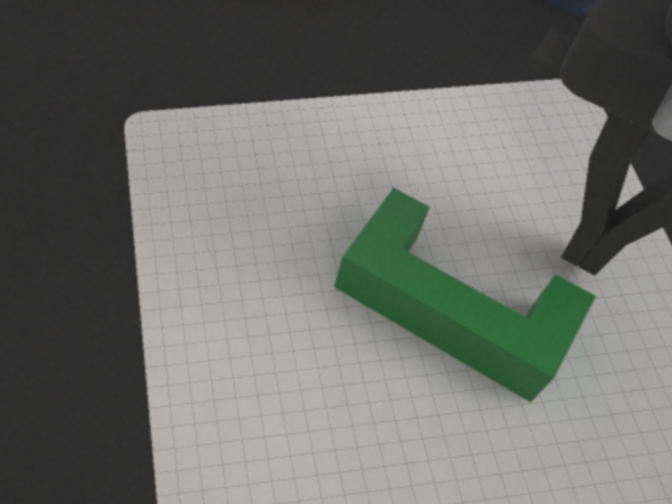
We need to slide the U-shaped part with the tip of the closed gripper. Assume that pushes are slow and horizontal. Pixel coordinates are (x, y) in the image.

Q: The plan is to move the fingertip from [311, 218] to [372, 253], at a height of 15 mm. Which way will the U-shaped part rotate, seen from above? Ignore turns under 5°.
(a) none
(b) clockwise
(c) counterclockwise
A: a
